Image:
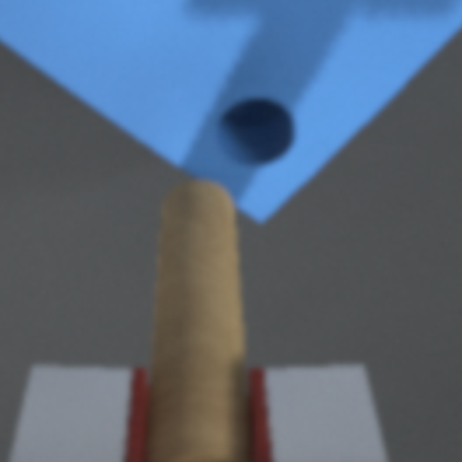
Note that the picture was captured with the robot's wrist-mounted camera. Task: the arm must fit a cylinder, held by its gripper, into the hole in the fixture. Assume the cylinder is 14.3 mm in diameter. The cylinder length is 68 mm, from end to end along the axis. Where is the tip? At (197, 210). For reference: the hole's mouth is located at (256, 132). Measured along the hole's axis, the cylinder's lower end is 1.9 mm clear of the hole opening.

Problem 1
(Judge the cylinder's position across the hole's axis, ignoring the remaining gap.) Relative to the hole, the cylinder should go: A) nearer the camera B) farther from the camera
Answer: A
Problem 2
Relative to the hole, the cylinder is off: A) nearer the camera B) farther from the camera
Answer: B
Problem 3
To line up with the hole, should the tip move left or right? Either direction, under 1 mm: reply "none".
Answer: Right
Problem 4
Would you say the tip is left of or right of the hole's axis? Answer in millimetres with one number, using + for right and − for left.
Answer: -12.0
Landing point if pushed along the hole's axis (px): (197, 204)
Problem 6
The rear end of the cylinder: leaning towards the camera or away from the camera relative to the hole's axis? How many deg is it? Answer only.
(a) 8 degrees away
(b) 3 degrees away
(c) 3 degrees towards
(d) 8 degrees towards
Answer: c
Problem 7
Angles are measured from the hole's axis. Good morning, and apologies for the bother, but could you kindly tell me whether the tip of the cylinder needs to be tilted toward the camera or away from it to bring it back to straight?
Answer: Toward
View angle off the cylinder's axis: 33 degrees
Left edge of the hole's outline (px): (216, 134)
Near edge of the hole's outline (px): (255, 97)
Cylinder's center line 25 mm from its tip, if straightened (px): (197, 293)
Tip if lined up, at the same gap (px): (257, 138)
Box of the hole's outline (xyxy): [216, 97, 296, 166]
